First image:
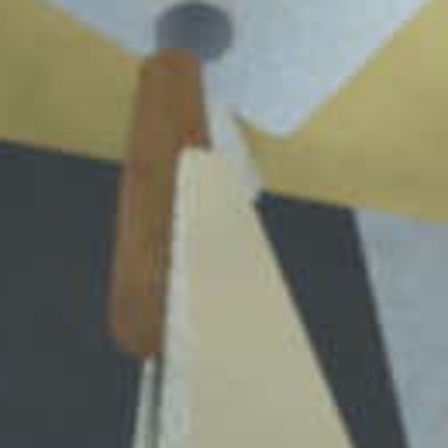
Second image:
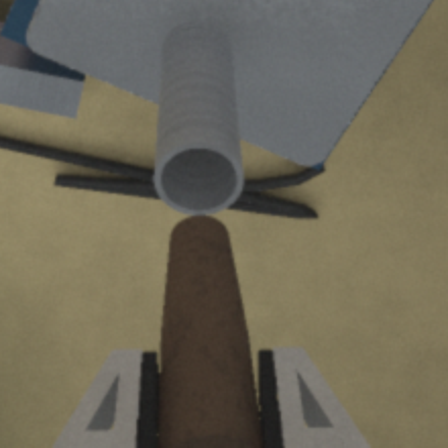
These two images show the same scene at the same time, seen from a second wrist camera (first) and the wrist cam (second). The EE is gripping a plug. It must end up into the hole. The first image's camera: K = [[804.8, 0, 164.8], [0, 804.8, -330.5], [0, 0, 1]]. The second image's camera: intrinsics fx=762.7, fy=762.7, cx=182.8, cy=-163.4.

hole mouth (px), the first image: (193, 33)
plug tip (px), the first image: (170, 72)
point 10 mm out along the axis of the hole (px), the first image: (195, 76)
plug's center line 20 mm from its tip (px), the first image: (169, 180)
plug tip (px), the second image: (199, 238)
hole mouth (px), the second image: (198, 179)
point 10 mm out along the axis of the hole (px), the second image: (199, 219)
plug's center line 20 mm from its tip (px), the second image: (204, 339)
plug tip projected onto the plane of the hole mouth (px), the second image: (199, 197)
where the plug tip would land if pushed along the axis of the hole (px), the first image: (170, 30)
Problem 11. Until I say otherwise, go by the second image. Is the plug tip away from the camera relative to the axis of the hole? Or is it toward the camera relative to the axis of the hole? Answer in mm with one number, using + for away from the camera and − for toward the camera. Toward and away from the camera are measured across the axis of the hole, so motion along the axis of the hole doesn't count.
4.4
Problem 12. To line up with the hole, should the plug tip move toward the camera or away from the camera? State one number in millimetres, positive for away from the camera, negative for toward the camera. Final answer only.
-4.4
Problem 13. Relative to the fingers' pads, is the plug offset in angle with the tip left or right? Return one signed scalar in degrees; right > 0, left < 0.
-2
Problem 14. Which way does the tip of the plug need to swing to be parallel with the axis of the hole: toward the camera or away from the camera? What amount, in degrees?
0 degrees
